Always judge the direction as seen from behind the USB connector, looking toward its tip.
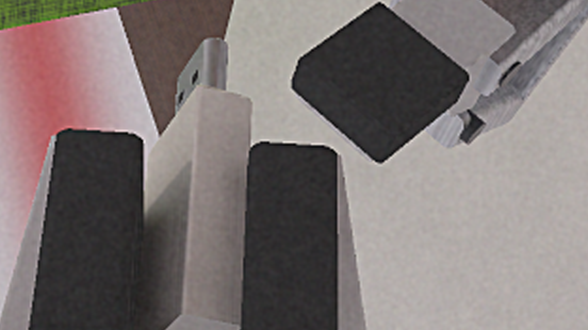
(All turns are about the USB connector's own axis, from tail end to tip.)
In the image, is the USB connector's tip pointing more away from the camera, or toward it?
away

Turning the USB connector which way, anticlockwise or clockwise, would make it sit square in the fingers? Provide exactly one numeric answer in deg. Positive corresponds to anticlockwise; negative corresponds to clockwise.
19
